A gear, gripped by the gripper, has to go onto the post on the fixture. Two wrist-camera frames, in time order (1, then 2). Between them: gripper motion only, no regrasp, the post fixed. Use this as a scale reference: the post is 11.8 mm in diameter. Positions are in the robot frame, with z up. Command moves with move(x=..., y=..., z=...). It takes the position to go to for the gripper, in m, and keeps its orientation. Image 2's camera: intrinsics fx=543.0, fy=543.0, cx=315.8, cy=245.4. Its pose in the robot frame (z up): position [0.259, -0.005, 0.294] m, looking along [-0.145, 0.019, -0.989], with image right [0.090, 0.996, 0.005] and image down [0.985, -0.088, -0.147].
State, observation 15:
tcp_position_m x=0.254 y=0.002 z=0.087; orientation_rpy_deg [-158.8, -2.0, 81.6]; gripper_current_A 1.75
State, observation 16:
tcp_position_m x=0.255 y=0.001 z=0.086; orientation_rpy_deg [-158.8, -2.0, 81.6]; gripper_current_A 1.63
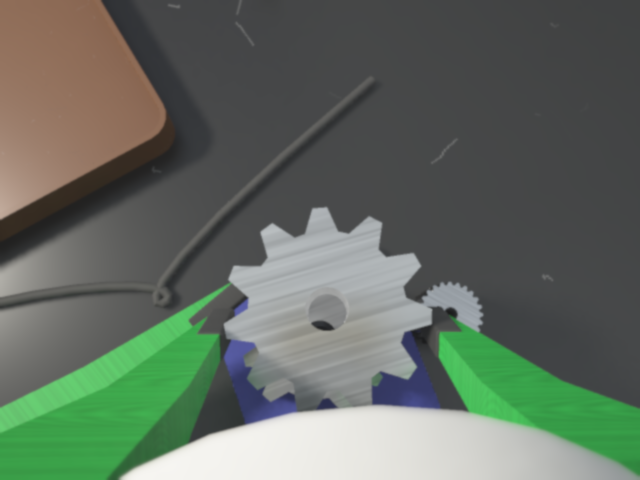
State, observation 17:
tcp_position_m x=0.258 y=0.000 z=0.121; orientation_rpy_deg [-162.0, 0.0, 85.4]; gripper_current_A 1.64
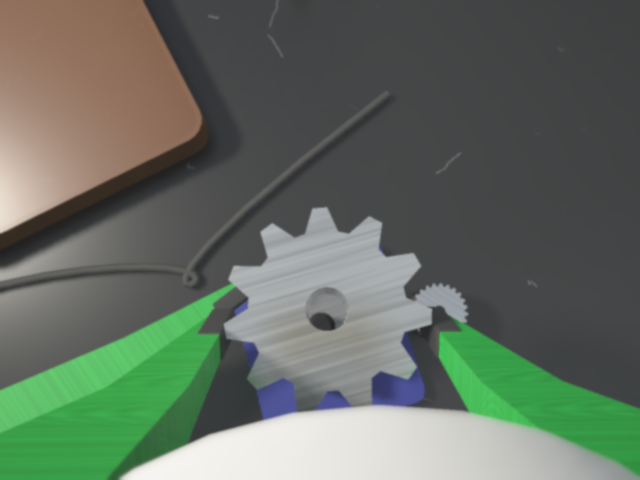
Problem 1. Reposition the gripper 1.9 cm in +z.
move(x=0.258, y=0.000, z=0.140)
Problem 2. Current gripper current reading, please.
1.64 A
